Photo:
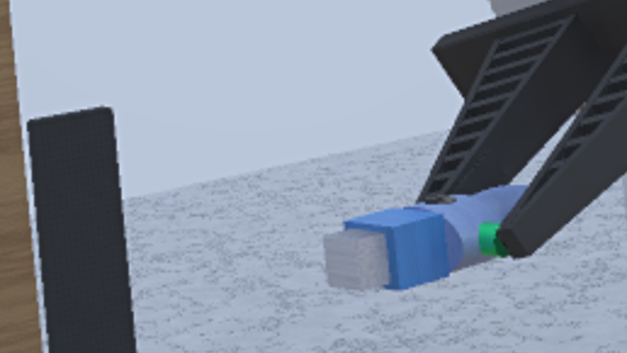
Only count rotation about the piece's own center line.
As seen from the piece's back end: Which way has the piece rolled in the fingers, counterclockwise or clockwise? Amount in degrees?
Counterclockwise, 14 degrees
